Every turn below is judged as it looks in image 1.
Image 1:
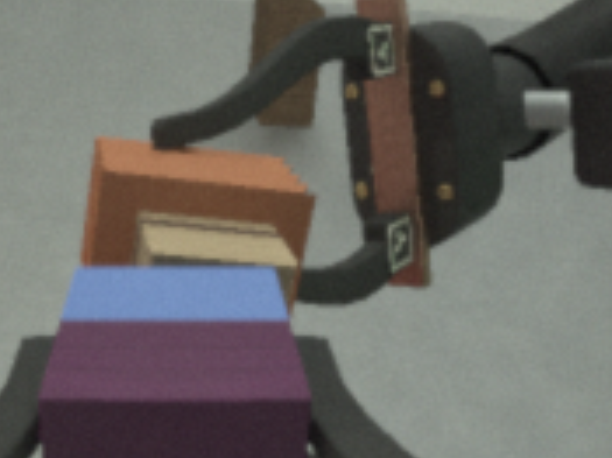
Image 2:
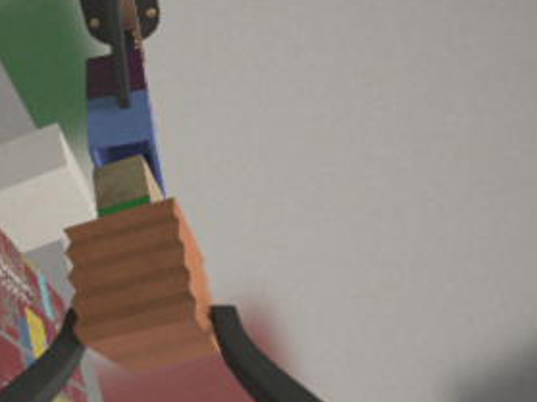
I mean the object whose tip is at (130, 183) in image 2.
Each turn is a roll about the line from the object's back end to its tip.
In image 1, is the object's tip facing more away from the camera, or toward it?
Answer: toward
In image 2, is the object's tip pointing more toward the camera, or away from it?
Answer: away
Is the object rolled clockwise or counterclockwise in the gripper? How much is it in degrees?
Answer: clockwise, 15 degrees
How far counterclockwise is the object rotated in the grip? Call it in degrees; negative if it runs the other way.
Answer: -15
